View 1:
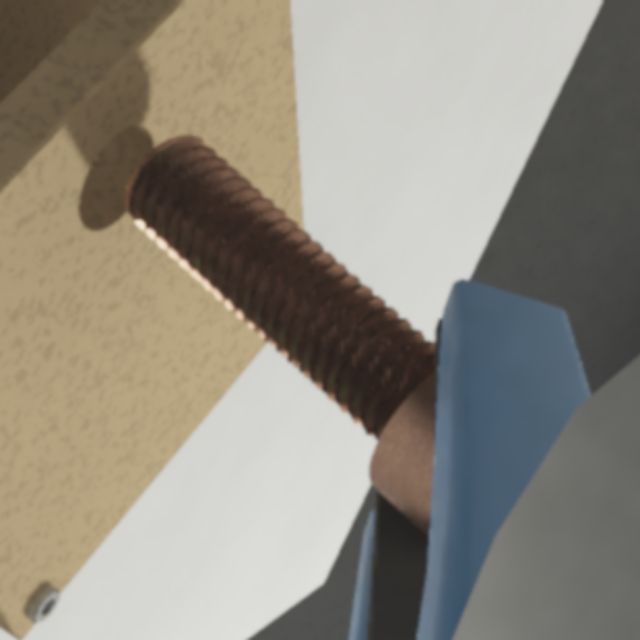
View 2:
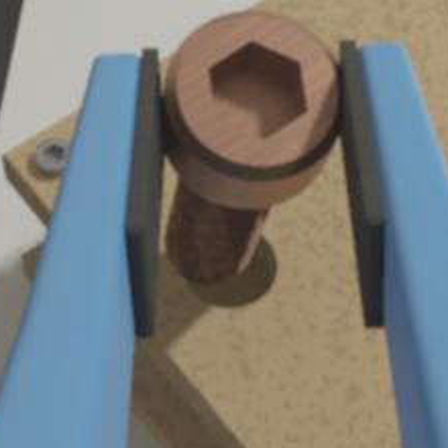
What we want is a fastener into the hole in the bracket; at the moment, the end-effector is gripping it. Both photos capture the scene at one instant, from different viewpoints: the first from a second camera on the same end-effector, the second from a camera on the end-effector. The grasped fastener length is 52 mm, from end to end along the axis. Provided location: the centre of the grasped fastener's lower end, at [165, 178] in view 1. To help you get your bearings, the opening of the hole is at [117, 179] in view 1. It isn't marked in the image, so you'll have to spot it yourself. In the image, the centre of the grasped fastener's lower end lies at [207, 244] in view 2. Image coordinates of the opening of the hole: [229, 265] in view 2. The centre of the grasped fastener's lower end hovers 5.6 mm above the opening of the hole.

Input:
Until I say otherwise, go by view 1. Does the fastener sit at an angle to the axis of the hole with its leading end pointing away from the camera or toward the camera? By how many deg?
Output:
away, 9°
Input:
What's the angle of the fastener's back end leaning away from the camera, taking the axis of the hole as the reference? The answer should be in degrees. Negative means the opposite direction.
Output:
-9
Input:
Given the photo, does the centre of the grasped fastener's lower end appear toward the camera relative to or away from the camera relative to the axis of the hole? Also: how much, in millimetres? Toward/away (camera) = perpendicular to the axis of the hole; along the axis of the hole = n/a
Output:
toward, 1.2 mm
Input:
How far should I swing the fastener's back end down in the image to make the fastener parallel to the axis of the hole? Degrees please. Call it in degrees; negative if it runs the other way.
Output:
-9
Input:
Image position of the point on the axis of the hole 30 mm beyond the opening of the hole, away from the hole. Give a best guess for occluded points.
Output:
[337, 312]
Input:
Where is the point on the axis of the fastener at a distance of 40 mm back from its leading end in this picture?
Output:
[416, 403]
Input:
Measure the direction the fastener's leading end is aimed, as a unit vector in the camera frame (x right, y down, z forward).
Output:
[-0.70, -0.65, 0.28]
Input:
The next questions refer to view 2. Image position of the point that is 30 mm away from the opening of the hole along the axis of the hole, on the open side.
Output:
[237, 145]
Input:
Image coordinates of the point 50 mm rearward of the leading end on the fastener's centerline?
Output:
[255, 98]
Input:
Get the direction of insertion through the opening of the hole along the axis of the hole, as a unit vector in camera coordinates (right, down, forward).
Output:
[-0.04, 0.51, 0.86]
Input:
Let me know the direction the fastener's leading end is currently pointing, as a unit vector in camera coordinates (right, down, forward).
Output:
[-0.13, 0.31, 0.94]
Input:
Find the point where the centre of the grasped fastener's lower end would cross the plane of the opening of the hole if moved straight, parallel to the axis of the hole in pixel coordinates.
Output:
[207, 264]
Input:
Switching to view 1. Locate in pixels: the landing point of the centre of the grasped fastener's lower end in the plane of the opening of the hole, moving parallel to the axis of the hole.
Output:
[125, 153]
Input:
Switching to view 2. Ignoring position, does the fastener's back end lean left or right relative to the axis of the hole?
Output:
right
